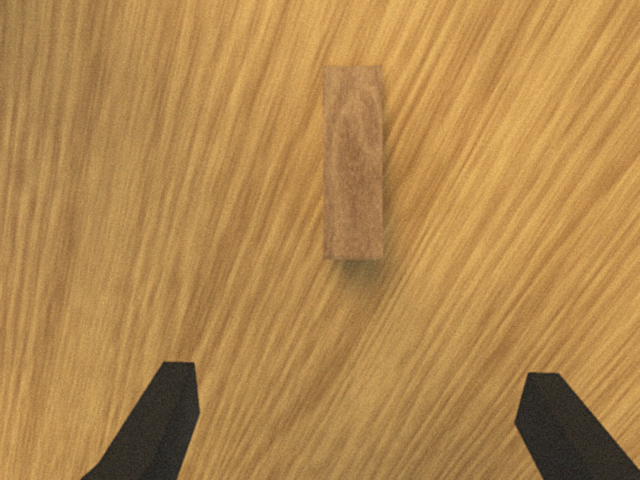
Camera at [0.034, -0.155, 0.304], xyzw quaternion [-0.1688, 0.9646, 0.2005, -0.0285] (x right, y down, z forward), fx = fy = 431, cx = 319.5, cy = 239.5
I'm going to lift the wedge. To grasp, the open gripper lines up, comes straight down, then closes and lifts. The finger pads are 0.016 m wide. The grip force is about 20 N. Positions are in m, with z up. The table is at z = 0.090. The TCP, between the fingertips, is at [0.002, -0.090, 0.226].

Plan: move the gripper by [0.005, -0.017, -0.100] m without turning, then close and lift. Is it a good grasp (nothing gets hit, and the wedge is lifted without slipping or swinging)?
No.

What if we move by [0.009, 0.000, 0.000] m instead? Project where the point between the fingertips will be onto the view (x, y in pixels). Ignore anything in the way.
[321, 384]

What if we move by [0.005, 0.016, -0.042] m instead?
[318, 333]
